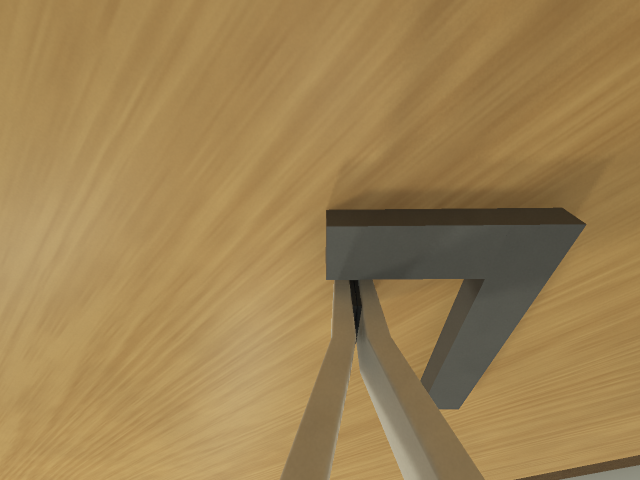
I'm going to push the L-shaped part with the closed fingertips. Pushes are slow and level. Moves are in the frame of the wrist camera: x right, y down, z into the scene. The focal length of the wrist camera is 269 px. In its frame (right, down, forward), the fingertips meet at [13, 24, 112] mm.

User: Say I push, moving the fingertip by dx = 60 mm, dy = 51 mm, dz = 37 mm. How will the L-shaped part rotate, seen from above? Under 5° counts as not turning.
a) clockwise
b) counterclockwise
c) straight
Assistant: b
